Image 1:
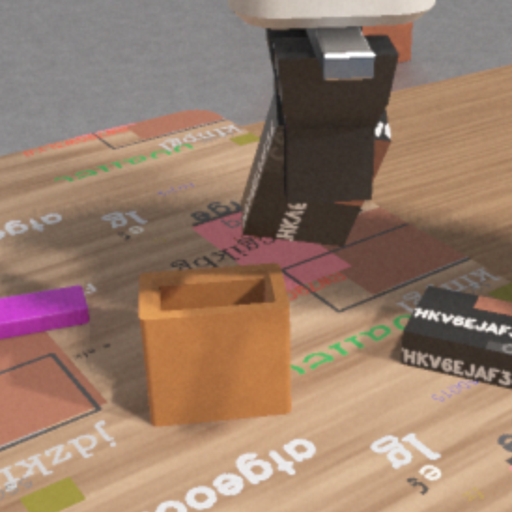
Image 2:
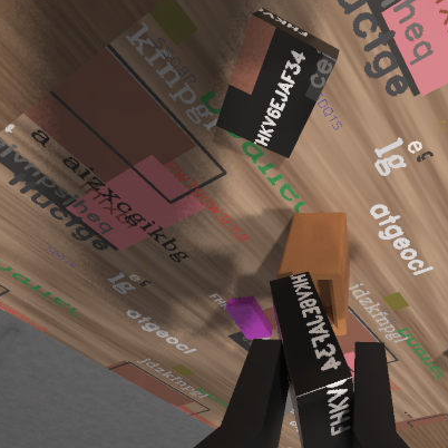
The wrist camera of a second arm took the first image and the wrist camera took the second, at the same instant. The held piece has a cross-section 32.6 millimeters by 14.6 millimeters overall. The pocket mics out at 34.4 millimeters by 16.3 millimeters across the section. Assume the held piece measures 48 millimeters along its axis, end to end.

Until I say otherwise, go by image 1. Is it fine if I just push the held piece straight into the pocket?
No. Tilt the held piece's tail end 13 degrees left and 22 degrees away from the camera, pivoting on its leading end. Roll it 2 degrees counterclockwise, as seen from its tail end. Move the held piece 26.0 mm left and 4.5 mm toward the camera. Then push it straight in.
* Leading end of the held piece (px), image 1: (292, 223)
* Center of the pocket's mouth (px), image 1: (212, 290)
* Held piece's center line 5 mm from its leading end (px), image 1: (296, 213)
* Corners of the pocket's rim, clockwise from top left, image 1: (158, 281), (263, 273), (268, 299), (159, 308)
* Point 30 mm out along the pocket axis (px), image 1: (207, 206)
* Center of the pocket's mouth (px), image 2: (314, 306)
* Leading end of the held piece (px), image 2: (293, 310)
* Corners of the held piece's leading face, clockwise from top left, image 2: (269, 281), (308, 271), (315, 337), (280, 348)
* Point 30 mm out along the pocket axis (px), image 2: (305, 370)
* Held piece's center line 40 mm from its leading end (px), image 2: (321, 403)
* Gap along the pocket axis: 21.0 mm
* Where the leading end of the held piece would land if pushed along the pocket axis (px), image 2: (302, 269)
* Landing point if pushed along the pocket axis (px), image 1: (292, 279)
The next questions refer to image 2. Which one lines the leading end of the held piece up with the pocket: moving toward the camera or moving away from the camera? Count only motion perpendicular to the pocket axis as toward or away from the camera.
Away
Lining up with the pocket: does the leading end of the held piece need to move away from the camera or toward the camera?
Away
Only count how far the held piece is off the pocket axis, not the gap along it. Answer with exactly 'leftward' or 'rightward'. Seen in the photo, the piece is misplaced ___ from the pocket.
leftward
